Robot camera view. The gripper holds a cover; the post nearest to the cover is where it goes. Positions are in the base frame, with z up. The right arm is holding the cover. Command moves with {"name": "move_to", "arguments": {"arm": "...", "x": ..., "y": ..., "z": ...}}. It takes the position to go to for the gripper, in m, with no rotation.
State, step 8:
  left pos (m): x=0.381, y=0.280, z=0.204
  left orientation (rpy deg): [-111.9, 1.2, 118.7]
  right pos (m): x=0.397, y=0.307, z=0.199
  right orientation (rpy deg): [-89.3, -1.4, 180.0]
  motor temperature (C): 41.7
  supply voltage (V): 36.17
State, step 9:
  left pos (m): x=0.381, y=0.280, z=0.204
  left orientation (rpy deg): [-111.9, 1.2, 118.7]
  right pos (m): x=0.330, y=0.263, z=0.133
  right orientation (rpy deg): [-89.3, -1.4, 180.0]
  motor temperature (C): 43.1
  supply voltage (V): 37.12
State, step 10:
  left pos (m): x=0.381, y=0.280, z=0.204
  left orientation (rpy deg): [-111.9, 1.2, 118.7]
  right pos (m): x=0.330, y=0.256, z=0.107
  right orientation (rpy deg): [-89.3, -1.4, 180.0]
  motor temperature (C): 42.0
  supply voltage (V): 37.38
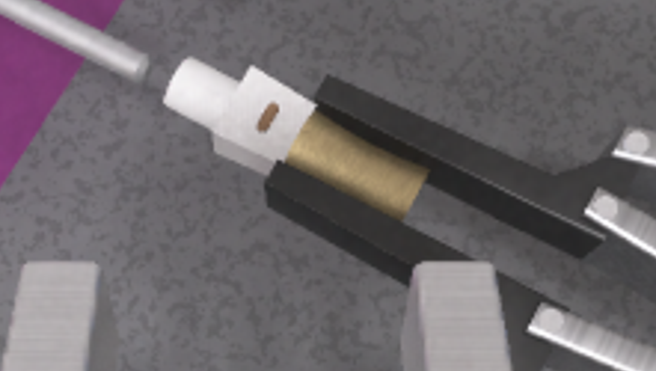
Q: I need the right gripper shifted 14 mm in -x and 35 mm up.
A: {"name": "move_to", "arguments": {"arm": "right", "x": 0.316, "y": 0.256, "z": 0.142}}

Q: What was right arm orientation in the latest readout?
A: [-89.3, -1.4, 180.0]
